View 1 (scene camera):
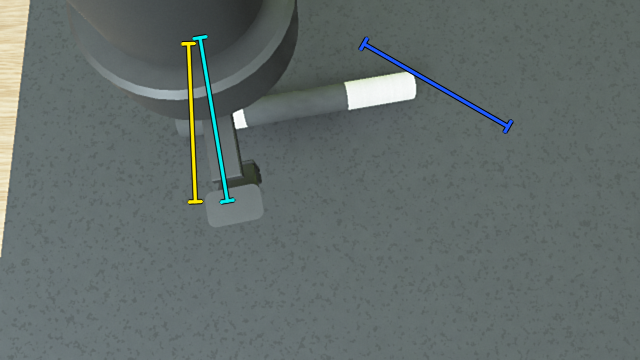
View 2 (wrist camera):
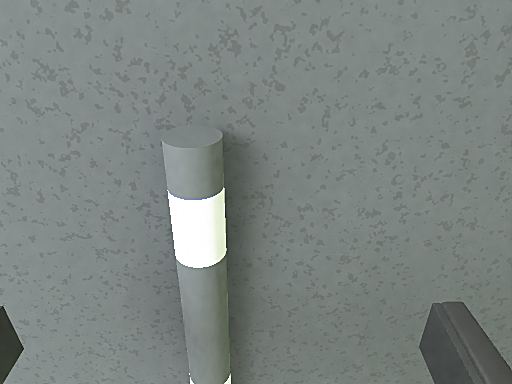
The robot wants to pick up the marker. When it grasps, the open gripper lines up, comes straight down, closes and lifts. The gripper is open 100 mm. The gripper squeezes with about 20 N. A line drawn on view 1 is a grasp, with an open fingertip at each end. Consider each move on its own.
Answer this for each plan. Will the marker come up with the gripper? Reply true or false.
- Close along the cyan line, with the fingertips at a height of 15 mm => false
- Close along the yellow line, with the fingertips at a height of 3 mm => true
